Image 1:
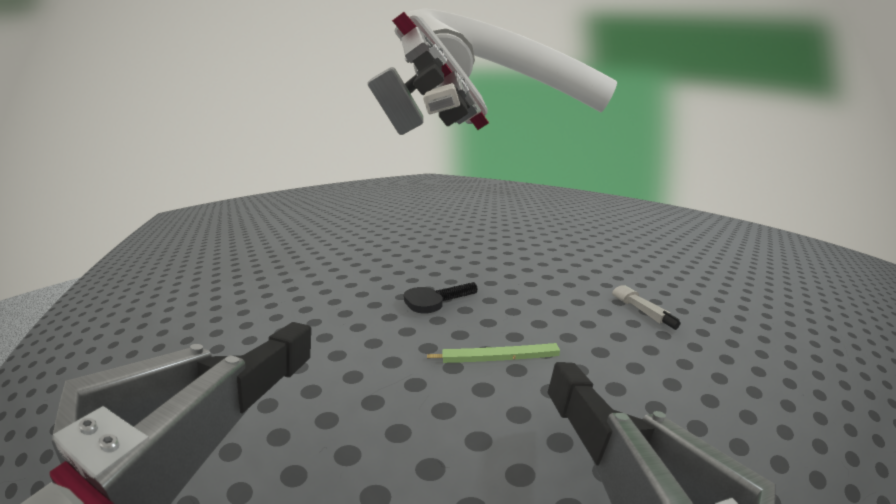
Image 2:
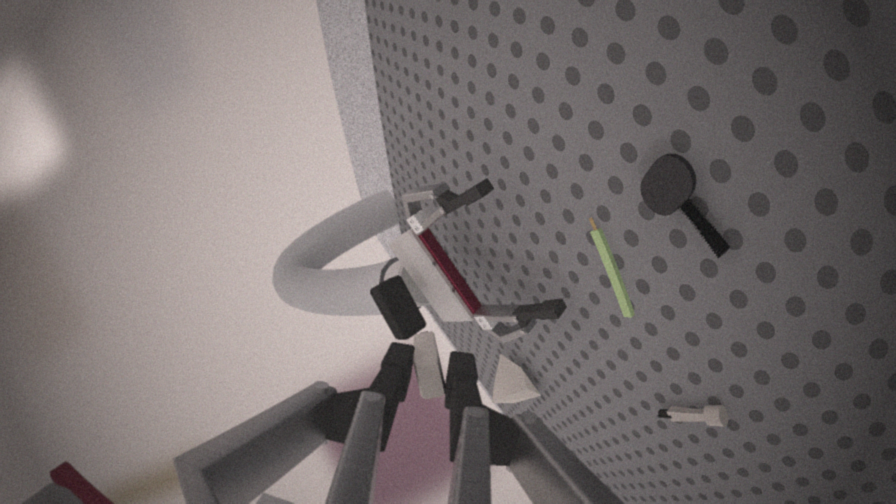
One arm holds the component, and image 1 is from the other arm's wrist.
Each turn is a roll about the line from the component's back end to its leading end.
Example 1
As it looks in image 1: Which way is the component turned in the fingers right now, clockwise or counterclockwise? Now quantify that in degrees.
clockwise, 19°

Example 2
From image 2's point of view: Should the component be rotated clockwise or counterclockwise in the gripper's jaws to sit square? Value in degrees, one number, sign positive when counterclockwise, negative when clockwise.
-19

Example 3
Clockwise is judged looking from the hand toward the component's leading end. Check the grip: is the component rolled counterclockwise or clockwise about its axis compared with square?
counterclockwise

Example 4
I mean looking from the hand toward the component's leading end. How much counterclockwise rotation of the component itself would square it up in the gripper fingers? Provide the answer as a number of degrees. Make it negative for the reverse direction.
-19

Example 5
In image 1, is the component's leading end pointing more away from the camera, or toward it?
toward
